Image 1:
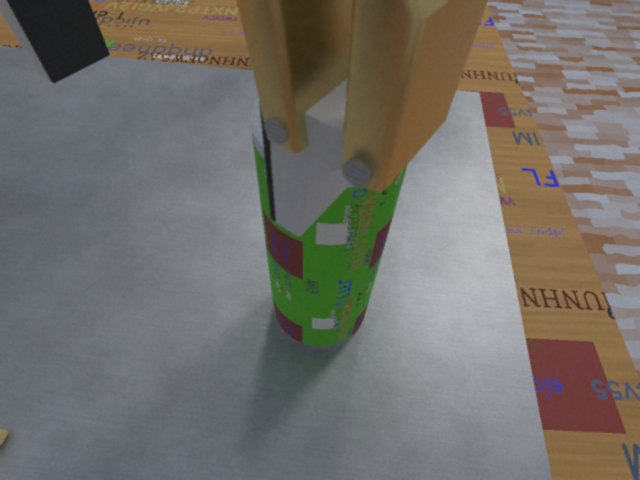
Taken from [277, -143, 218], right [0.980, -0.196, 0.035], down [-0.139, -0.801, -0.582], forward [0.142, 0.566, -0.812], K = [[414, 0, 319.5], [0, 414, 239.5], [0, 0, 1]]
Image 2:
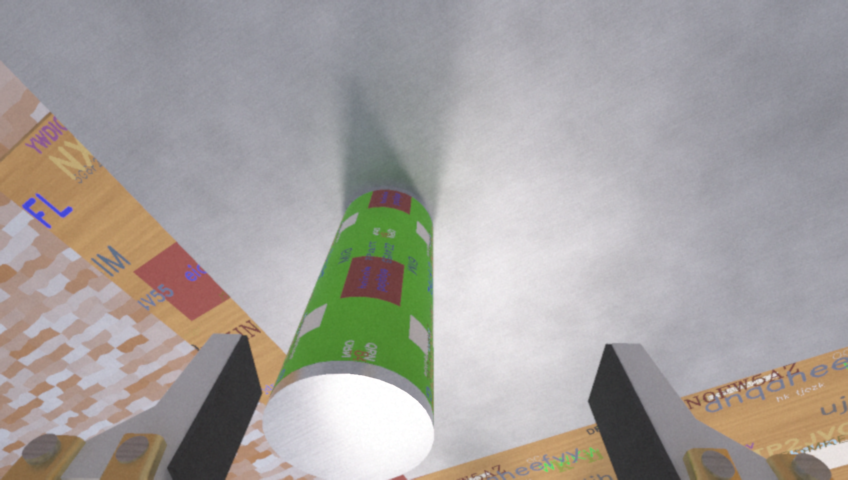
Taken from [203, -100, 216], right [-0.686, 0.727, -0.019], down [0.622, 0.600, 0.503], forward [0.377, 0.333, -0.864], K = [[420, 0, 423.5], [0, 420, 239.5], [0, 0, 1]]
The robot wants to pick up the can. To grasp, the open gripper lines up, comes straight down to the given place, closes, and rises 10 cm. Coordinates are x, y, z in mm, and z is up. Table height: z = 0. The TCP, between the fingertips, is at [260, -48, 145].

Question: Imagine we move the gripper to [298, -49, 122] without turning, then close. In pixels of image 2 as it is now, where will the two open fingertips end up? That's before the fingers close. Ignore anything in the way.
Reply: [214, 369] and [467, 375]

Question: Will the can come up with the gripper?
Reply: Yes.

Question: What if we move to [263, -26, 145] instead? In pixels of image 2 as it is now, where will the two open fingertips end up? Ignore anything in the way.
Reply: [321, 413] and [634, 421]
